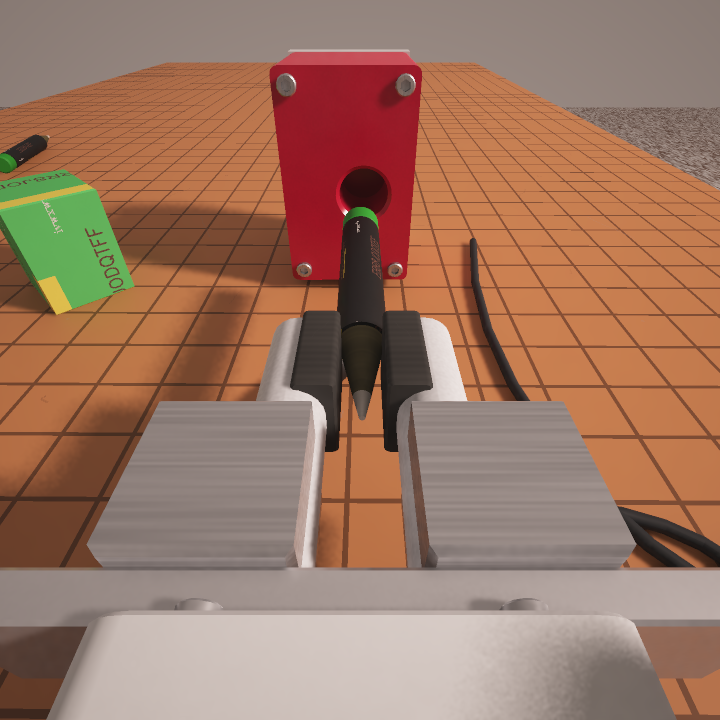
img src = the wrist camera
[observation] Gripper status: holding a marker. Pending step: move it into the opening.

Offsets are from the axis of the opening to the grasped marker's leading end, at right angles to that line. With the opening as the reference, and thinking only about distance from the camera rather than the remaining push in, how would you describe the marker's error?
Further from the camera than the target
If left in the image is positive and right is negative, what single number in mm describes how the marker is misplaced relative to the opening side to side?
+1.3 mm
